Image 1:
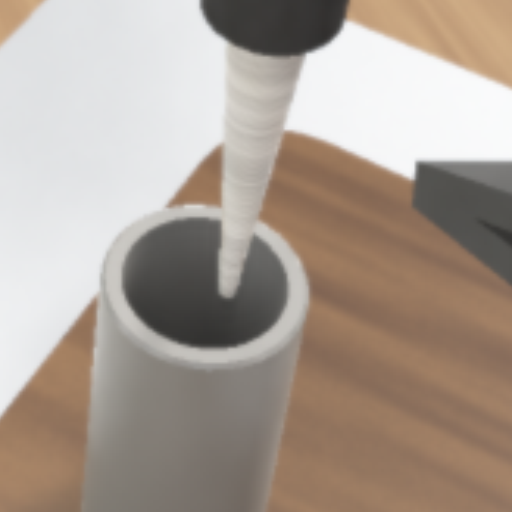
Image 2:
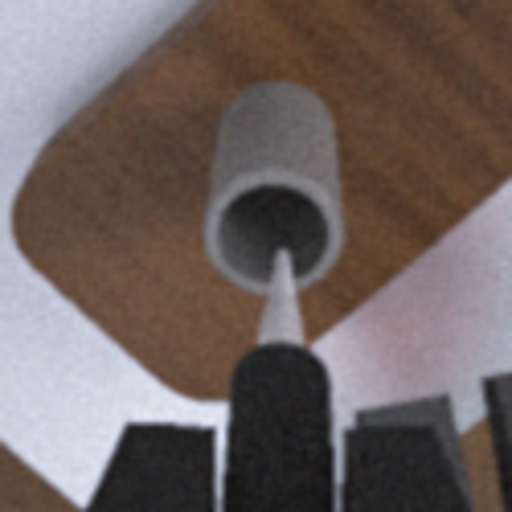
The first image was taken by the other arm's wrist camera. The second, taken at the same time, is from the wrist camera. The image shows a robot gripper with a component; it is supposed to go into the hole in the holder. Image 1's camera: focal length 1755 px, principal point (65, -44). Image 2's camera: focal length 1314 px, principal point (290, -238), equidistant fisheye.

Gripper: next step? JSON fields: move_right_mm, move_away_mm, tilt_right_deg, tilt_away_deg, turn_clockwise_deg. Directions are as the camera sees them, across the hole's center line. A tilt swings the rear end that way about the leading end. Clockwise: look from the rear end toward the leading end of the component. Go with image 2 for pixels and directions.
{"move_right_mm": -1.2, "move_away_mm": -2.2, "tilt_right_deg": 0, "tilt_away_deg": 0, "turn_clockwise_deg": 0}
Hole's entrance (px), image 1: (204, 280)
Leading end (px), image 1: (227, 291)
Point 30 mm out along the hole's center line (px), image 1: (242, 18)
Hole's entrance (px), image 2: (273, 235)
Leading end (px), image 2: (282, 254)
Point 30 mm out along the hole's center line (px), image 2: (269, 351)
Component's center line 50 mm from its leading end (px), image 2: (279, 482)
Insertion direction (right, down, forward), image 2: [0.00, -0.07, 1.00]
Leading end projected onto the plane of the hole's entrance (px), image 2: (282, 250)
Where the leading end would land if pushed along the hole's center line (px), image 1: (226, 298)
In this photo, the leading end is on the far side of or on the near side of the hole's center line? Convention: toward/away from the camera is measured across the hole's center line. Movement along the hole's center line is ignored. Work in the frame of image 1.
Near side
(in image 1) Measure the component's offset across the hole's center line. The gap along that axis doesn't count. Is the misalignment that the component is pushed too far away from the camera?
No
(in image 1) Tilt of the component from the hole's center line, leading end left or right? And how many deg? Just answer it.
0°
